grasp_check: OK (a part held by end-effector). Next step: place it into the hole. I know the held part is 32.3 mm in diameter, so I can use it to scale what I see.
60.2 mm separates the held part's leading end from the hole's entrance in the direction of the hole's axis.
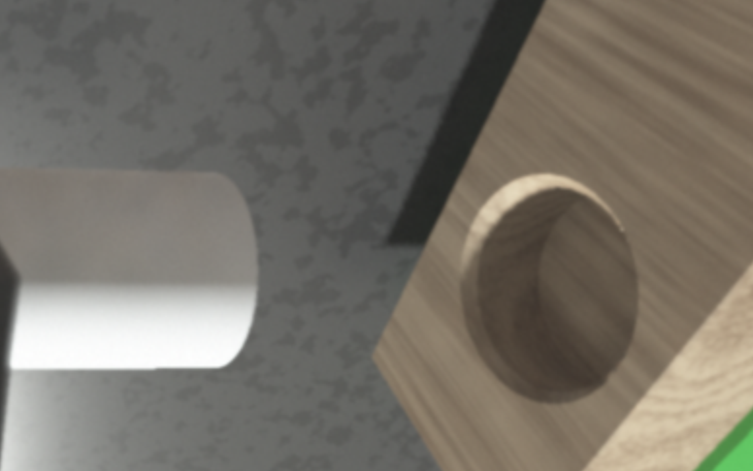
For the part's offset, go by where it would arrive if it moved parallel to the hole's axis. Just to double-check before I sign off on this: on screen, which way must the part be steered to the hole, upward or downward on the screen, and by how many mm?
Downward, 3.4 mm

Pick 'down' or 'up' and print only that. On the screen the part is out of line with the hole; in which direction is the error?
up

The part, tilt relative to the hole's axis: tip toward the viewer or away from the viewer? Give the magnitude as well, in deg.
5° away

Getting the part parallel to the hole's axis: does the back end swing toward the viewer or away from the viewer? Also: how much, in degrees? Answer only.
5° away

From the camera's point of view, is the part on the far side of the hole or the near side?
The near side

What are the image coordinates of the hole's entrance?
[536, 288]

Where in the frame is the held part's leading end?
[208, 269]

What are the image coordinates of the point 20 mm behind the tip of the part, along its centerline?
[91, 267]

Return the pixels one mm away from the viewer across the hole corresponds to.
4.4

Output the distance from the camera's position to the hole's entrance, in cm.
17.9 cm

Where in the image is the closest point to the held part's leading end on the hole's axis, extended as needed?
[195, 288]

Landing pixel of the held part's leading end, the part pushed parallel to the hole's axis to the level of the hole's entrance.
[564, 268]

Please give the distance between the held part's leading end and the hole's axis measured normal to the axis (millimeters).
7.0

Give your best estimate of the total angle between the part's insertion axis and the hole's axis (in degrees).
5
